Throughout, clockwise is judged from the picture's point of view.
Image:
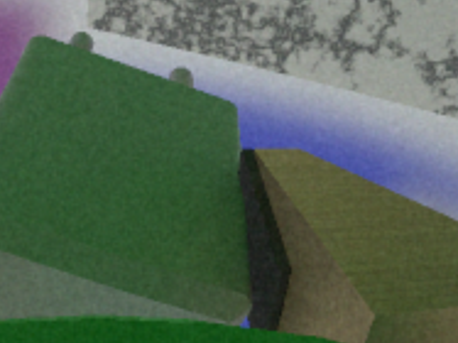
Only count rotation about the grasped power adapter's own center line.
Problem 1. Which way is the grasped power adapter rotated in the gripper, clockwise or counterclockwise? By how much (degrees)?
18° clockwise

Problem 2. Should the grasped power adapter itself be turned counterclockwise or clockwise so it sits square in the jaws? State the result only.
Counterclockwise
